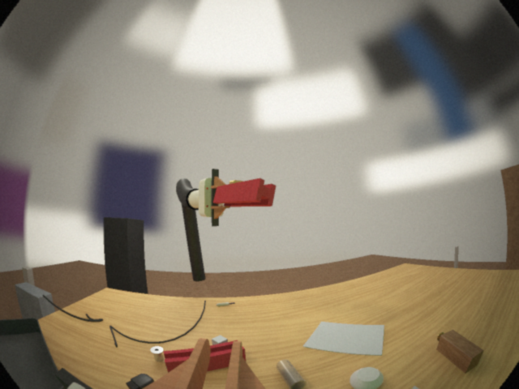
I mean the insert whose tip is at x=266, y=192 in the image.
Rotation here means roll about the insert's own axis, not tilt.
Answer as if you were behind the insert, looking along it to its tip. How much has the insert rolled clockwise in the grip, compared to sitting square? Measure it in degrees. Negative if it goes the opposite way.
-15.4

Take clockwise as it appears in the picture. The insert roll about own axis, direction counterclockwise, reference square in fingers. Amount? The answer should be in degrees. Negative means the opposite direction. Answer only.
-15.4

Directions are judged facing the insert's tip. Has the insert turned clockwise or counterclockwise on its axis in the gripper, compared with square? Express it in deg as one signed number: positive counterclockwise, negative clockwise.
-15.4

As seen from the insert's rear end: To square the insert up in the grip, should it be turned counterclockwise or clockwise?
clockwise
